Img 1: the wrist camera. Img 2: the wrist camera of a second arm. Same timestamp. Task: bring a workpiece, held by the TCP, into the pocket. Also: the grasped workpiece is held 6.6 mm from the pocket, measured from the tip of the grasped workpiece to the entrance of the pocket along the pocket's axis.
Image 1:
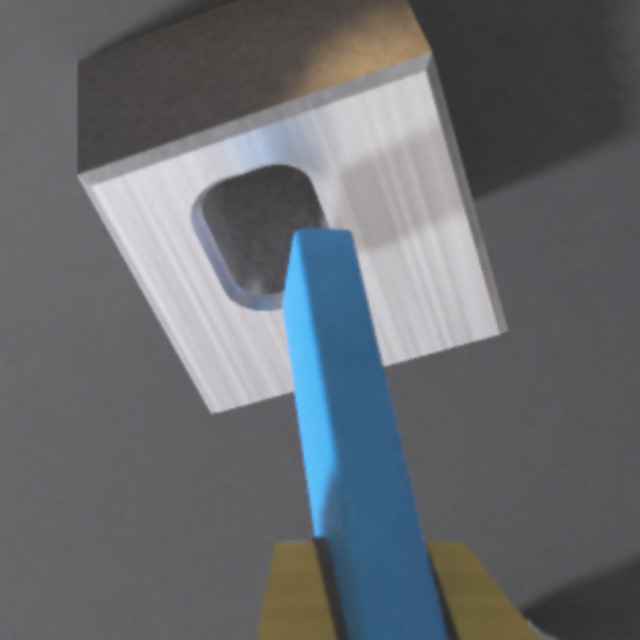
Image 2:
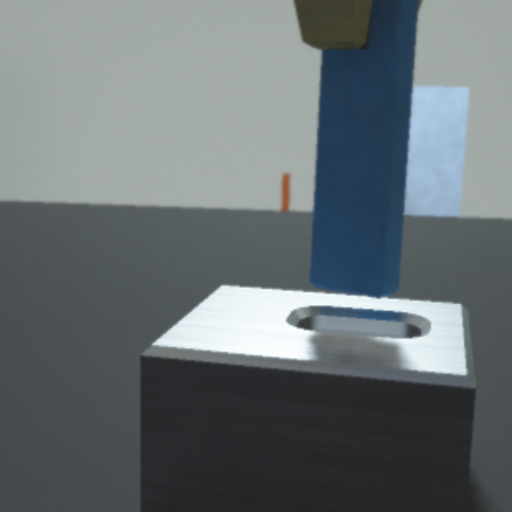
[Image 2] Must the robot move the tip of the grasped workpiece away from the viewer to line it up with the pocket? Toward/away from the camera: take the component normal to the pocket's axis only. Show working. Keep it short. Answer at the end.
Image 2: leading end at (353, 290), pocket at (358, 320)
Image 1: leading end at (315, 267), pocket at (273, 240)
Let g be the gap along the axis, d the offset away from image 2's camera, and s the offset to the right in image 2
s ≈ -1.2 mm
In image 2 it looks 5.2 mm out along the axis: 0.96 g + 0.27 d = 5.2
In image 1 it looks 4.6 mm across the axis (right is positive): -0.97 d - 0.24 s = 4.6
Solving: g = 6.7 mm, d = -4.4 mm
Final answer: Yes

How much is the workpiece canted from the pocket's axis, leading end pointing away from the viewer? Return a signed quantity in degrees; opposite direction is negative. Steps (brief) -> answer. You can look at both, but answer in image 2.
If it were straight, the workpiece would be seen about 77° from end-on
It's seen about 79° from end-on
Its rear end leans 79 - 77 = 2° away from the viewer, so its leading end points toward the viewer
Final answer: -2

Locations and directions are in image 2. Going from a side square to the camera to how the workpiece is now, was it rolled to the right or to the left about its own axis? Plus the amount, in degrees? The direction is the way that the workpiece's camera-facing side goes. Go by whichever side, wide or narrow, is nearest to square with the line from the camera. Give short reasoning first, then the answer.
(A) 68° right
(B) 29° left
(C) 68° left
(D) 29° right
Across its leading end, its midline runs from (321, 285) to (387, 296)
Square to the camera, that would run from (315, 288) to (391, 293)
So it's rolled about 29° to the left
Final answer: B

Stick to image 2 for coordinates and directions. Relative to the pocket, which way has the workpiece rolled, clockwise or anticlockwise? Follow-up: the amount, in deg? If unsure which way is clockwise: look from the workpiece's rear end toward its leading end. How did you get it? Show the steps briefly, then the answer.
Across its leading end, its midline runs from (321, 285) to (387, 296)
Matched to the pocket, that would run from (315, 287) to (391, 293)
So it's rolled about 24° clockwise
Final answer: Clockwise, 24°
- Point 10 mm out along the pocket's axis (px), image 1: (284, 292)
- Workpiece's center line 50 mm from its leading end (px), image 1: (383, 633)
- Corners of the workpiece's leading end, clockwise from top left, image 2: (312, 287), (329, 283), (394, 294), (379, 298)
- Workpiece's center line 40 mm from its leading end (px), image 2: (367, 56)
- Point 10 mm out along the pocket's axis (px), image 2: (361, 267)
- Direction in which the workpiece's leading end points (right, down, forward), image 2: [-0.04, 0.99, 0.15]
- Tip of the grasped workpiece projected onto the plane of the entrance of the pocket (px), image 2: (351, 327)
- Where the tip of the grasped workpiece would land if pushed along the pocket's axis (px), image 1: (307, 234)
